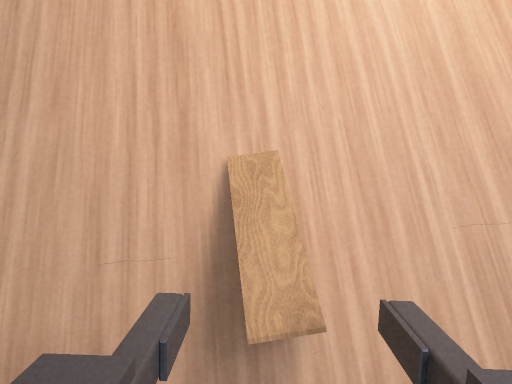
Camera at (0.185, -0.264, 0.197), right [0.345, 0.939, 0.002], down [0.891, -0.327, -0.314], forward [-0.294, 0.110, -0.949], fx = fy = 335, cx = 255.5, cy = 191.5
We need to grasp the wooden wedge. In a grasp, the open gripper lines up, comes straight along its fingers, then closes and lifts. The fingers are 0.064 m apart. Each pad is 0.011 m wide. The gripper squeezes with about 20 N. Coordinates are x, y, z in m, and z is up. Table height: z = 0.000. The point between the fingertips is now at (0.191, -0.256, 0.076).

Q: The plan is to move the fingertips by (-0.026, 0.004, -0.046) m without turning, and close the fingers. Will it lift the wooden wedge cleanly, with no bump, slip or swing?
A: Yes.
